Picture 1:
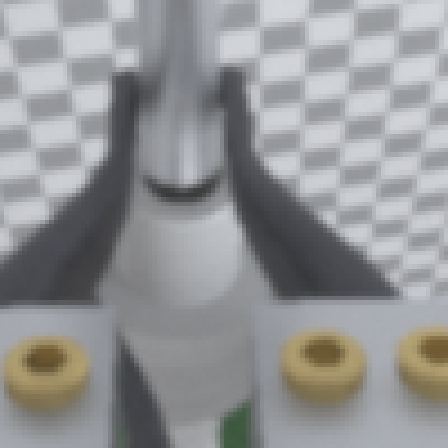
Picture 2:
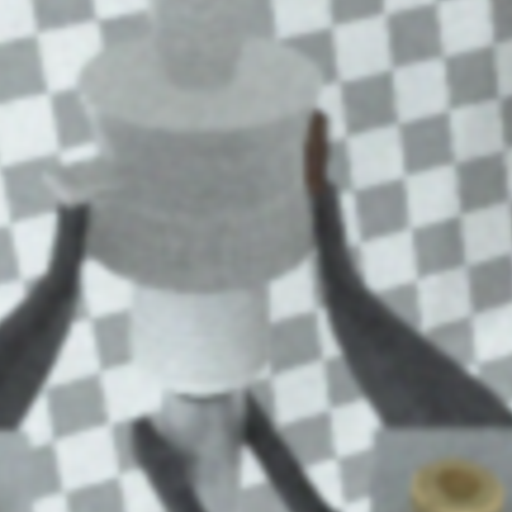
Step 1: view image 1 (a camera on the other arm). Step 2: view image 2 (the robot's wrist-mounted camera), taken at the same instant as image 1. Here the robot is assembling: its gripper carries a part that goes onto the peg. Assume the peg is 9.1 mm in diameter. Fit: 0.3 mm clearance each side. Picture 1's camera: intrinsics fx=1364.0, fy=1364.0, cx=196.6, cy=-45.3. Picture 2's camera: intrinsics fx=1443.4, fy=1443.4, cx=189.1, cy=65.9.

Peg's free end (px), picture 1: (180, 157)
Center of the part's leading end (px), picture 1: (182, 172)
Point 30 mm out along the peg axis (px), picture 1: (184, 330)
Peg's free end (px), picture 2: (202, 374)
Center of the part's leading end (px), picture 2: (200, 355)
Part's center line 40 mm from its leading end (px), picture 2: (199, 8)
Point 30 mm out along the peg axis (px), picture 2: (201, 135)
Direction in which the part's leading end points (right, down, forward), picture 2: [0.00, 0.92, 0.40]
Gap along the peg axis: 2.6 mm
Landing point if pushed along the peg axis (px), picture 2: (200, 374)
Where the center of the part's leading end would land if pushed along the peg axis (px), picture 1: (181, 156)
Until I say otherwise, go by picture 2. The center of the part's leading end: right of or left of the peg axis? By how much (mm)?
Left, 0.2 mm
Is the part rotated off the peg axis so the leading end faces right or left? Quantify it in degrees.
Left, 0.2 deg
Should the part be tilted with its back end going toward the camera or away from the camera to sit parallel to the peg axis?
Toward
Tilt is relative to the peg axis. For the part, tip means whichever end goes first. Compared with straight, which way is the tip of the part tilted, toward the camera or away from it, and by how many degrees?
Toward the camera, 4.1°
